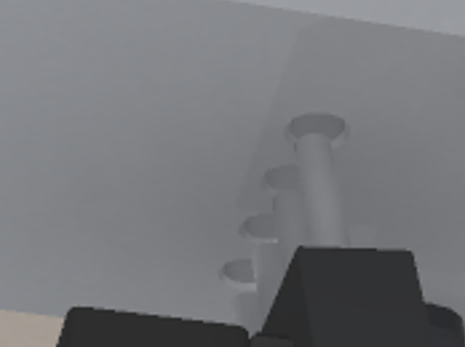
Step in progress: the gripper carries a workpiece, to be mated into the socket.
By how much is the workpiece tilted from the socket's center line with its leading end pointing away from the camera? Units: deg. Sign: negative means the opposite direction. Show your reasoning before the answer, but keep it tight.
If it were straight, the workpiece would be seen about 59° from end-on
It's seen about 57° from end-on
Its rear end leans 59 - 57 = 2° closer to the camera, so its leading end points farther from the camera
Final answer: 2
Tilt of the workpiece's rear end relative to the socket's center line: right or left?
right
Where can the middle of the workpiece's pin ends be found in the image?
(278, 226)
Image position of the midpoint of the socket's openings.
(281, 206)
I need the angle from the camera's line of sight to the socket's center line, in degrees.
58°
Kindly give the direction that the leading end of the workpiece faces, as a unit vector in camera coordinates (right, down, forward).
[-0.10, -0.64, 0.76]
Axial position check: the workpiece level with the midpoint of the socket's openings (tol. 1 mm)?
yes
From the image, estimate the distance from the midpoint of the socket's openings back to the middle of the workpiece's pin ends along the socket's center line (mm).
0.8 mm
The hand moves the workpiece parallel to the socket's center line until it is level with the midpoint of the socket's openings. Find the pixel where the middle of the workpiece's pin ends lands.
(278, 214)
